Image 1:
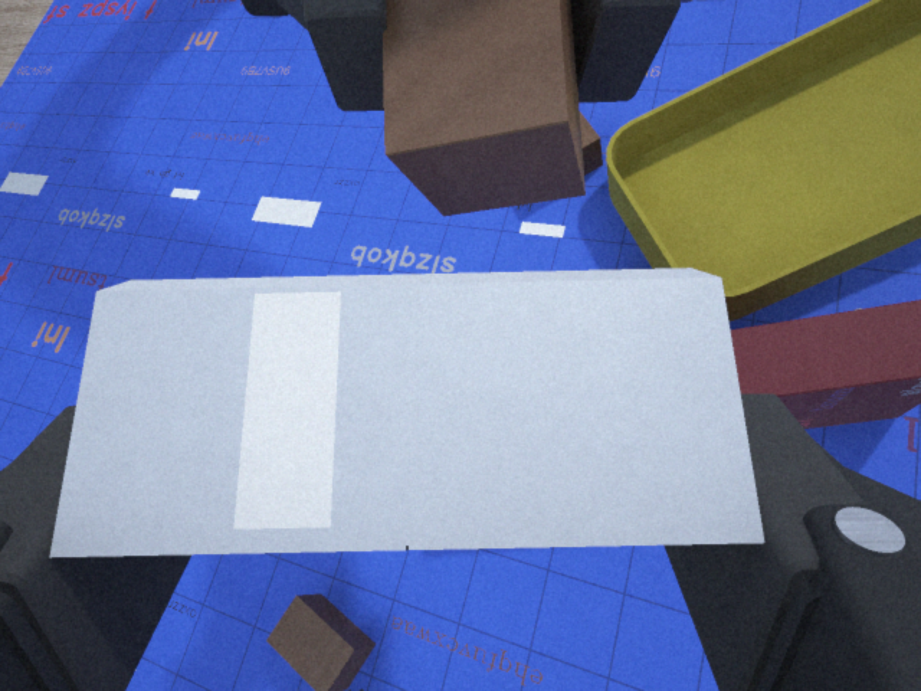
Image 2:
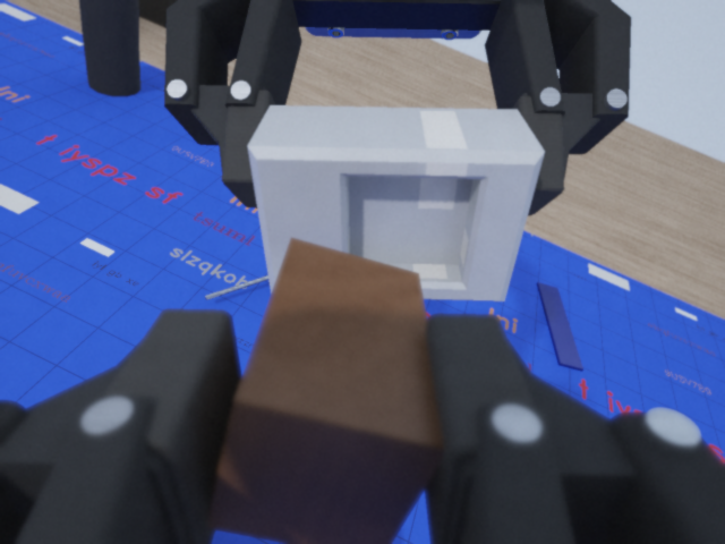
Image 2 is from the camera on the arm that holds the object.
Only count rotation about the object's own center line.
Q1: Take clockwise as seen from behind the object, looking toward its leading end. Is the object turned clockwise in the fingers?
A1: Yes
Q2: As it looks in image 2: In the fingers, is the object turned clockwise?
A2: Yes
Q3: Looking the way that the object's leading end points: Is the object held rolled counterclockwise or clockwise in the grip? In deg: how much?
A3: Clockwise, 17°
